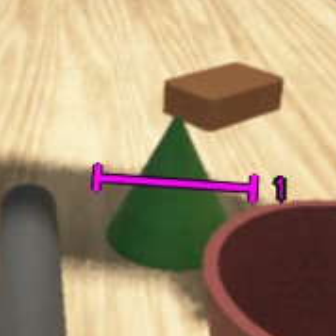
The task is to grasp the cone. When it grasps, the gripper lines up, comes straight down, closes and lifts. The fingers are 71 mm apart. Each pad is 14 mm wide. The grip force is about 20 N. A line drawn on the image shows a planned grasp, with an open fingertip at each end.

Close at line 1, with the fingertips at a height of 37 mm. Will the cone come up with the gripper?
No.
